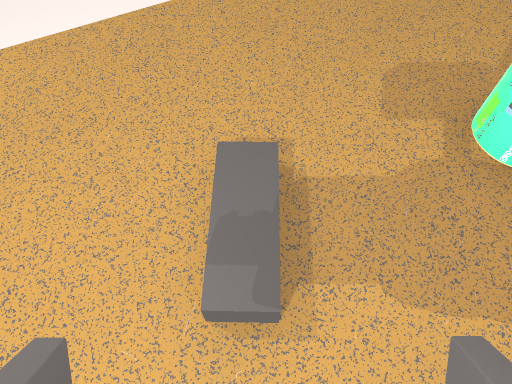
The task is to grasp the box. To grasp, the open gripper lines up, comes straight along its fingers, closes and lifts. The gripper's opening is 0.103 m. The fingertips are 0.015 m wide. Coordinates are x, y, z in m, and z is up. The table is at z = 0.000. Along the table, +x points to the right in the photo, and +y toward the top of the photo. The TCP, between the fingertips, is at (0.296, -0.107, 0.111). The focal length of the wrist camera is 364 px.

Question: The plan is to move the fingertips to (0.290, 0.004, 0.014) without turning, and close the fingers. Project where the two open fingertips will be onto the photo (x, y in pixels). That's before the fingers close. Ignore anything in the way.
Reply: (170, 198) and (326, 197)

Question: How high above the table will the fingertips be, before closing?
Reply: 0.014 m

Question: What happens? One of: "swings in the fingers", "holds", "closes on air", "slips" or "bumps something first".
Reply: holds

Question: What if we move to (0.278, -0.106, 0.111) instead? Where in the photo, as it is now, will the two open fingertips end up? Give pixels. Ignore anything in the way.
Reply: (5, 356) and (382, 355)

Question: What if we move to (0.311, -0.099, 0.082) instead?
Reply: (154, 346) and (447, 345)

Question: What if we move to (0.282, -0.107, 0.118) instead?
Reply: (2, 358) and (404, 356)
